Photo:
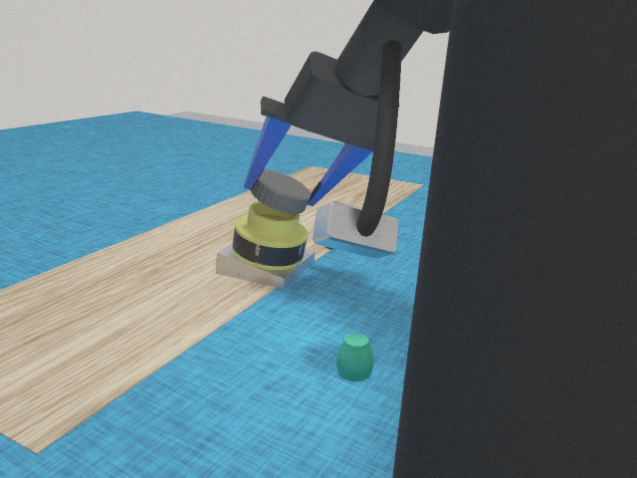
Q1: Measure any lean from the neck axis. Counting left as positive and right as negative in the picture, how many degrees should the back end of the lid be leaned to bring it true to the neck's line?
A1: 12°
